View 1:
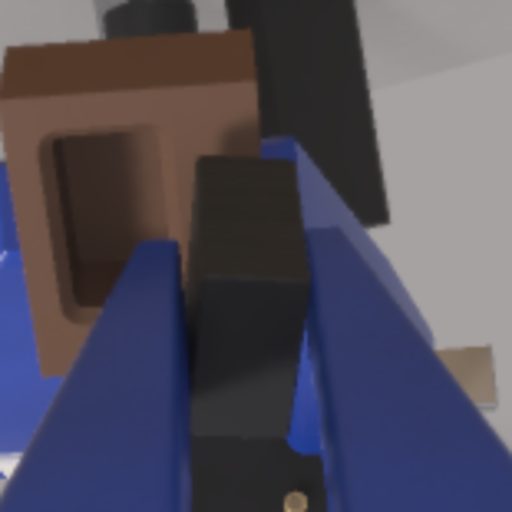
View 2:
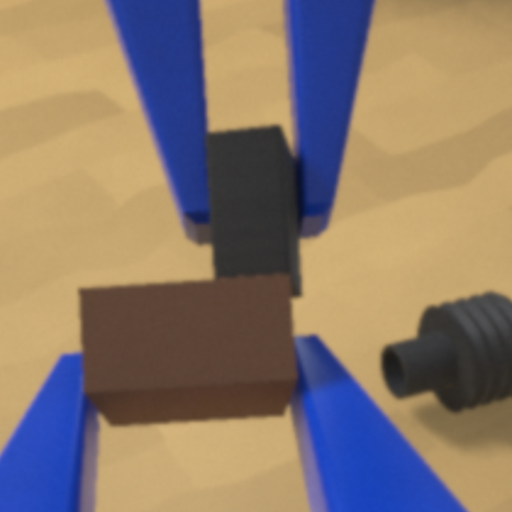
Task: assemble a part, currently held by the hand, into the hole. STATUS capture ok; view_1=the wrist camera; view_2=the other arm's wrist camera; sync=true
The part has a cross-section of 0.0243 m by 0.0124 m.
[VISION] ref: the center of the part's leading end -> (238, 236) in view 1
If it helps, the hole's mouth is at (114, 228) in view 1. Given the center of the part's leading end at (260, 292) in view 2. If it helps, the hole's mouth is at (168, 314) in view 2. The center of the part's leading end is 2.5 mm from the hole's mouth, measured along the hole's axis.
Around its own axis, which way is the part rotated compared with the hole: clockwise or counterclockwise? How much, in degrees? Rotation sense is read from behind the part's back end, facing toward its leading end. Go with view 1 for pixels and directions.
8° clockwise

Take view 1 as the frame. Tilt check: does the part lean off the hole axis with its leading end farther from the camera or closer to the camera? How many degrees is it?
6° closer

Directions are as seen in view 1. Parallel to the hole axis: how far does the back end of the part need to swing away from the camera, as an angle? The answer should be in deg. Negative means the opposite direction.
-6

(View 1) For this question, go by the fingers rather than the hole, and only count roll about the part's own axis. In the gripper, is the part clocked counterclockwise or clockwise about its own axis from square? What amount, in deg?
8° clockwise

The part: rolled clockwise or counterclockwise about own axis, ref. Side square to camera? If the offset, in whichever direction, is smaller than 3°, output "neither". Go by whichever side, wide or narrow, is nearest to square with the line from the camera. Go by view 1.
clockwise
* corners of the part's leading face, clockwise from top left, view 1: (196, 153), (297, 158), (276, 313), (183, 309)
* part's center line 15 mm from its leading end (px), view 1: (243, 310)
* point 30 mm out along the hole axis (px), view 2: (158, 143)
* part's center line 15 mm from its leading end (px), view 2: (255, 203)
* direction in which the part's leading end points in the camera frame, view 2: [0.06, 1.00, -0.01]
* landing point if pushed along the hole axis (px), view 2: (261, 307)
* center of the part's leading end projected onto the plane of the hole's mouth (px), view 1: (237, 226)

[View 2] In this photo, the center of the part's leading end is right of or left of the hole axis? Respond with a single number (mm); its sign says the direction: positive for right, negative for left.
+16
